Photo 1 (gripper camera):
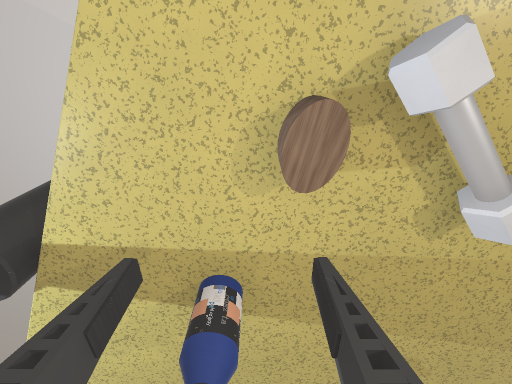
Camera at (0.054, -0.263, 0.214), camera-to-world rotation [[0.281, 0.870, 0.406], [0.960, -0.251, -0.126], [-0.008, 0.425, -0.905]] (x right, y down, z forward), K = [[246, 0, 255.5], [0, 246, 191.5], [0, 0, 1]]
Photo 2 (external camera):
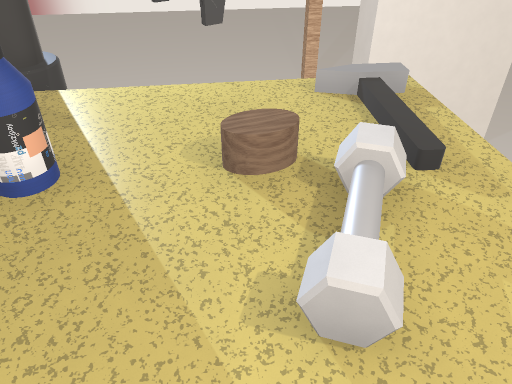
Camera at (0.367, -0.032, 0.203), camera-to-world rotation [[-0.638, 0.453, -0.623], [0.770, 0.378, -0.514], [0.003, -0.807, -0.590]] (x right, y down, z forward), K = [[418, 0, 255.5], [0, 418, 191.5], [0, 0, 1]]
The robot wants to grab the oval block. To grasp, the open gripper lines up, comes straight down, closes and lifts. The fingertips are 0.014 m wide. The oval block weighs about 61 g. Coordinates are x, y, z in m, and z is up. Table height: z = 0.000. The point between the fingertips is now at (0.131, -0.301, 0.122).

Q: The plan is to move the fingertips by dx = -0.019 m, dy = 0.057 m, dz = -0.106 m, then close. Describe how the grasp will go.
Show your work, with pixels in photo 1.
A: Open fingertips: (249, 145) and (351, 144)
Their height above the table: 0.016 m
Way in: clear.
The fingers overlap it by 0.023 m from their tips.
Width at the pads: 0.047 m
Once gripped, the pads press on it head-on.
Weight: about 61 g
Center of mass: (309, 143), 0.002 m horizontally from the middle of where it's gripped
The pads can hold that.
Answer: It's held firmly, and lifts cleanly.

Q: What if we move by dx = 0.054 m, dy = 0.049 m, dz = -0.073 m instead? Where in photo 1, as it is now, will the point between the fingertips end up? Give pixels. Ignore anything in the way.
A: (315, 242)

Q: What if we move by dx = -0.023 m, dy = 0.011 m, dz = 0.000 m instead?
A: (232, 224)
